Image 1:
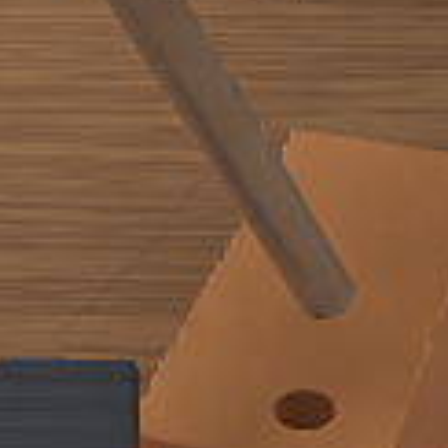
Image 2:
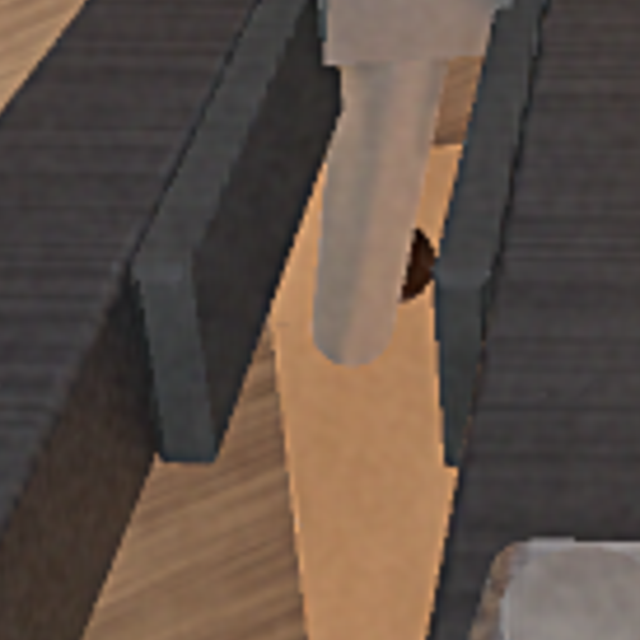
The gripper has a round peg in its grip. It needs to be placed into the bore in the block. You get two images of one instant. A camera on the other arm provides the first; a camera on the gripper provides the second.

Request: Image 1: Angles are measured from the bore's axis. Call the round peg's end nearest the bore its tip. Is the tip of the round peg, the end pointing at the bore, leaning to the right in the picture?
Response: Yes

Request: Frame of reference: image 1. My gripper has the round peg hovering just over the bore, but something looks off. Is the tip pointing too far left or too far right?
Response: Too far right.

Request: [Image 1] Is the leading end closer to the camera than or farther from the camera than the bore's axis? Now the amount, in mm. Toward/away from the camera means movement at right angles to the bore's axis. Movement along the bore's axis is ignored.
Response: farther, 3.5 mm

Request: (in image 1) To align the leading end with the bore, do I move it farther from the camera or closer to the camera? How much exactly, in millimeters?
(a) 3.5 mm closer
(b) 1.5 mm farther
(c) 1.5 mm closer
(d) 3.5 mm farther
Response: a

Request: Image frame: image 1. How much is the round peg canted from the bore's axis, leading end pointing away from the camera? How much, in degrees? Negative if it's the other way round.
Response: +17.5

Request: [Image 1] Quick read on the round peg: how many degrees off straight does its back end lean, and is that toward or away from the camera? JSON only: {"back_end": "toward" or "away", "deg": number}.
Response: {"back_end": "toward", "deg": 17.5}
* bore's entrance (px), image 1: (304, 409)
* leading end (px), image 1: (328, 296)
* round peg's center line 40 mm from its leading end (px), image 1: (178, 52)
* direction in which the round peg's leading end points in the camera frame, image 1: [0.40, 0.52, 0.76]
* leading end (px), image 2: (352, 328)
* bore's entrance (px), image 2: (394, 262)
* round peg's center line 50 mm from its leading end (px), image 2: (395, 38)
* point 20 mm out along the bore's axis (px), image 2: (348, 279)
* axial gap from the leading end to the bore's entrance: 13.2 mm
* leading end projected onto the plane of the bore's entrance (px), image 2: (382, 312)
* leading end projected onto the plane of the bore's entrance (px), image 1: (326, 390)

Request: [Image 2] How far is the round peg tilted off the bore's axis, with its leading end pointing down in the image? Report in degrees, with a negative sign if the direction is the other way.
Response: +23.4

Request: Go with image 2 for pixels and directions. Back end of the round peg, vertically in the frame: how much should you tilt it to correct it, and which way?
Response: 23.4°, down
